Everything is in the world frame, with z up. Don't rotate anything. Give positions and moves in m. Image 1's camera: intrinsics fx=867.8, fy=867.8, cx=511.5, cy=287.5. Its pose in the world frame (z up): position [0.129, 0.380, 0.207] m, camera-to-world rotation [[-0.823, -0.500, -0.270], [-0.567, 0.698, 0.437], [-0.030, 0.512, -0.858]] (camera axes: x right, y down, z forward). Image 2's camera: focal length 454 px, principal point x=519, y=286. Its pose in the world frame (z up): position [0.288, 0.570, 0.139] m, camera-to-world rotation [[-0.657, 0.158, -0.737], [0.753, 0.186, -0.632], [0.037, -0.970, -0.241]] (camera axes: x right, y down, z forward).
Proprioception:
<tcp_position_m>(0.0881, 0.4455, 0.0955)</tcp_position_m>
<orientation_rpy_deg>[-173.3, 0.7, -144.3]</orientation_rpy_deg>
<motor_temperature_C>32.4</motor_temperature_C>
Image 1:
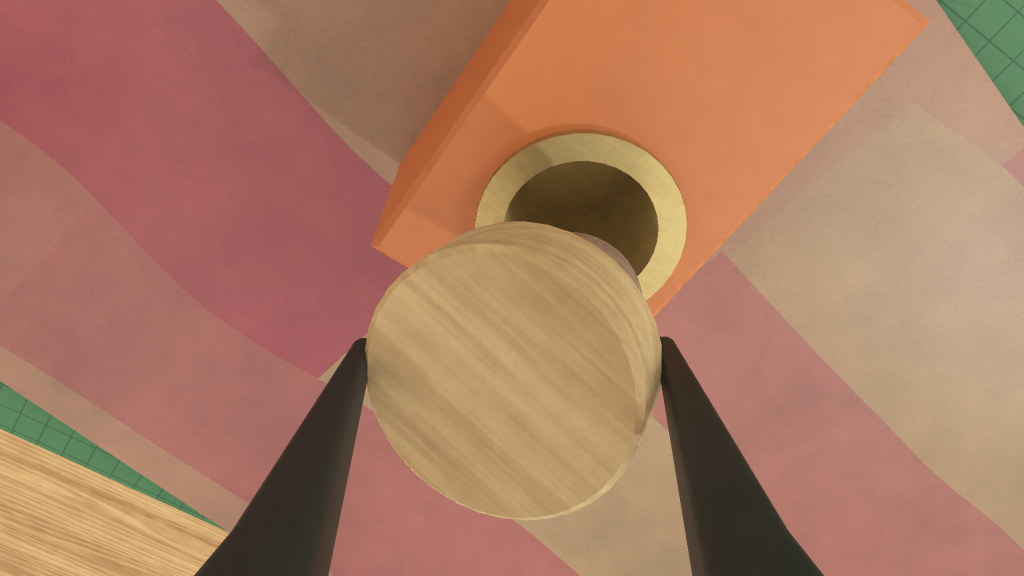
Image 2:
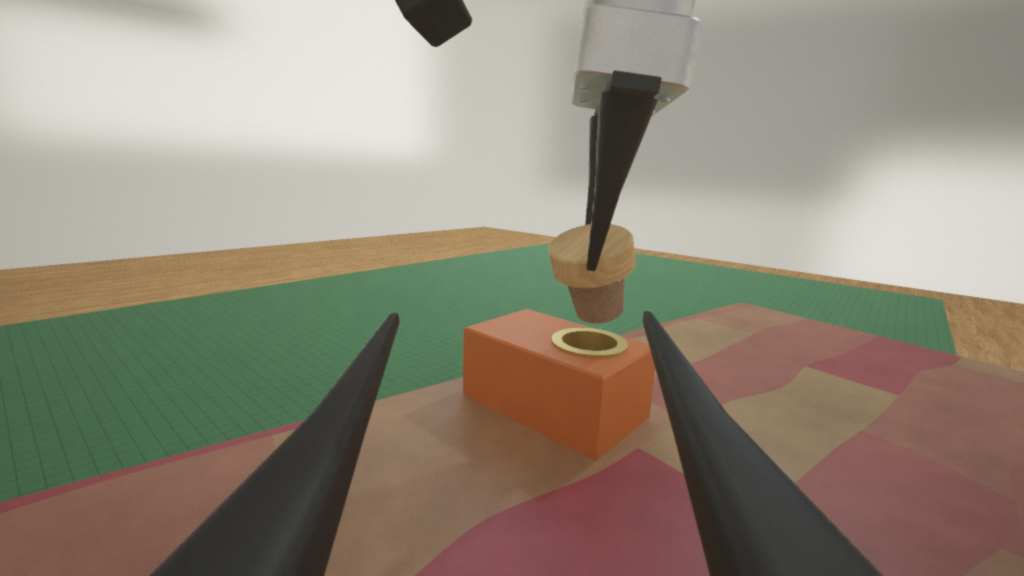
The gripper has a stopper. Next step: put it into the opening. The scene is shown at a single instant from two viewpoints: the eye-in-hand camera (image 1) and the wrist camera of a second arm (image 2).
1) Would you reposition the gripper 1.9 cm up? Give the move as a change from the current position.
(0.0000, 0.0000, 0.0190)
